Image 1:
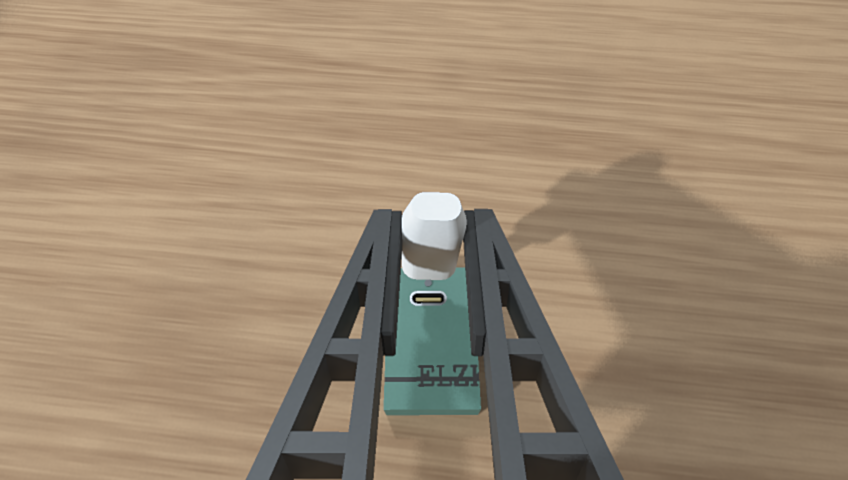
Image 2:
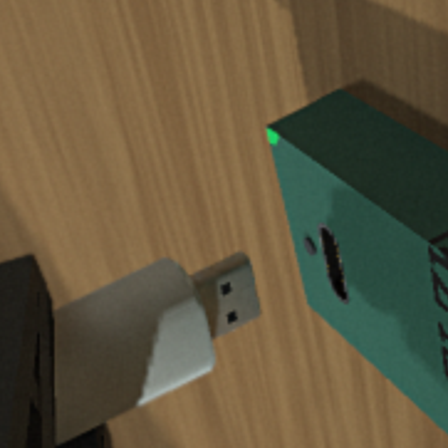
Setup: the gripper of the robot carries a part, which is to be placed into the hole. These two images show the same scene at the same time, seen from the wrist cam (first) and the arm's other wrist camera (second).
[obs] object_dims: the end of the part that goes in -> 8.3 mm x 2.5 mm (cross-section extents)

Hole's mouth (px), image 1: [428, 298]
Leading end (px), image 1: [427, 275]
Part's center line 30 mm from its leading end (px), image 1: [434, 220]
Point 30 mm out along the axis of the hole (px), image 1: [426, 246]
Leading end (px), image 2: [251, 283]
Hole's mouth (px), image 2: [333, 264]
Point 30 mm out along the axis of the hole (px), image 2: [70, 399]
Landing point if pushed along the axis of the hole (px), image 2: [316, 250]
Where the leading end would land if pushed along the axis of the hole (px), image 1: [427, 286]
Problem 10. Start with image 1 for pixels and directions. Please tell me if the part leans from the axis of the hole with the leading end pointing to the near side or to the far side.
Far side
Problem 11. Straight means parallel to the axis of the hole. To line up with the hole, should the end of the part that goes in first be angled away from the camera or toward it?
toward
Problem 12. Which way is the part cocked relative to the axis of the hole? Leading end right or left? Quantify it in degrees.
Left, 3.3 degrees
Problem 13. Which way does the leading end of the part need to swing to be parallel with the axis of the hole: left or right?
Right
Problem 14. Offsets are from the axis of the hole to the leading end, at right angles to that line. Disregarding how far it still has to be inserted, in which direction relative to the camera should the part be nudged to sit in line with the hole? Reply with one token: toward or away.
toward
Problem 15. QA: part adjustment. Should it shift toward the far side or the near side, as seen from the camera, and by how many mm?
Near side, 3.3 mm
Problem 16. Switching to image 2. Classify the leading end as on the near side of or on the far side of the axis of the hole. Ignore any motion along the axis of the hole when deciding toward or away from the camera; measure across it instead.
Far side
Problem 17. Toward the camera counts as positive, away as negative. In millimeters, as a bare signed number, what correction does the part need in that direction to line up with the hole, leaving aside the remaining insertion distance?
2.6
